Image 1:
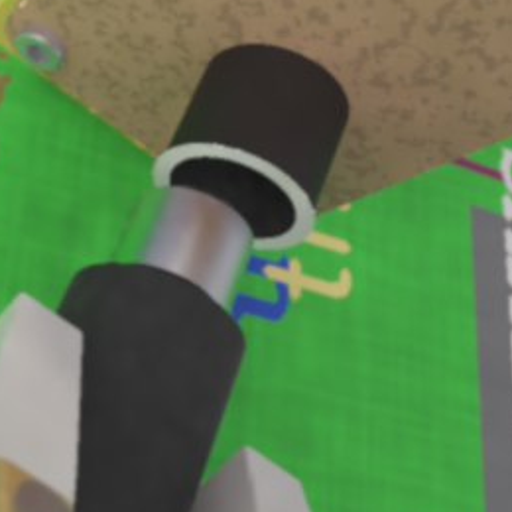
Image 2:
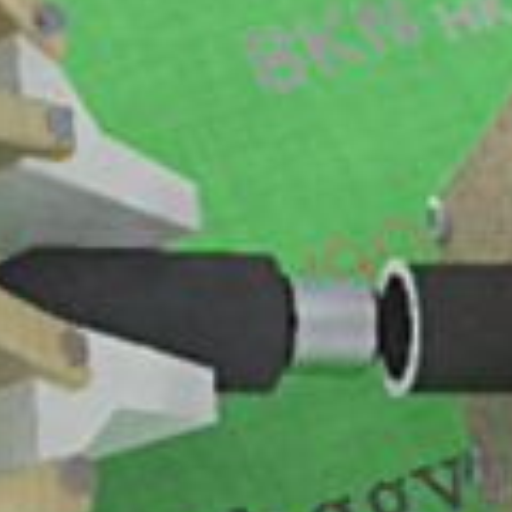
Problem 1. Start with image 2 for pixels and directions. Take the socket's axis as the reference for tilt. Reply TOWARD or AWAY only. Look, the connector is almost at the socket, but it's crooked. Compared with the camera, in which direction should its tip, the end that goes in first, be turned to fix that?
TOWARD

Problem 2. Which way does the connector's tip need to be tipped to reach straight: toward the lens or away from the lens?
Toward the lens, by 3°.

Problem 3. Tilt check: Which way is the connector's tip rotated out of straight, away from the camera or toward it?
The tip is rotated 3° away from the camera.

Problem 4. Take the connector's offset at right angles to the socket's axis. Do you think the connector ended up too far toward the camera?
No

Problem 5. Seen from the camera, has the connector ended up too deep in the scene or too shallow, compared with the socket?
Too deep

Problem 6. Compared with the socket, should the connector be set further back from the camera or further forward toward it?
Further forward
